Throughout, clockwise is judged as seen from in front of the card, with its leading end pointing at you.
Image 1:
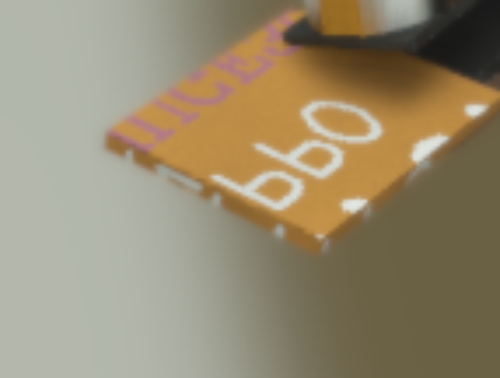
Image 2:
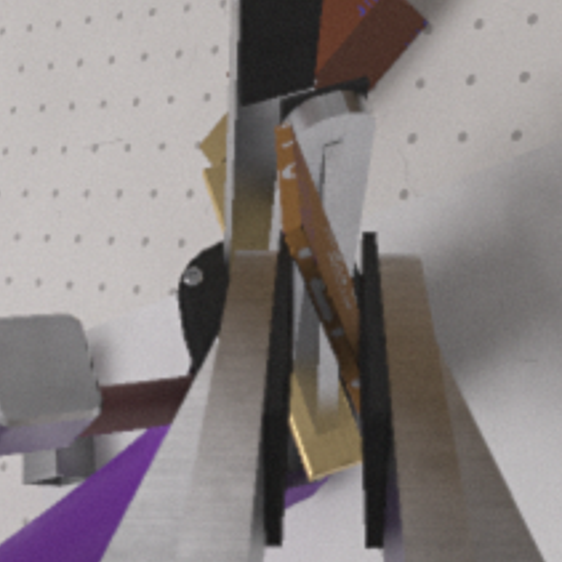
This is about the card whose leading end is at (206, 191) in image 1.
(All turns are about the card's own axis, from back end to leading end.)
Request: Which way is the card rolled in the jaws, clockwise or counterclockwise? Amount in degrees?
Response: clockwise, 21°
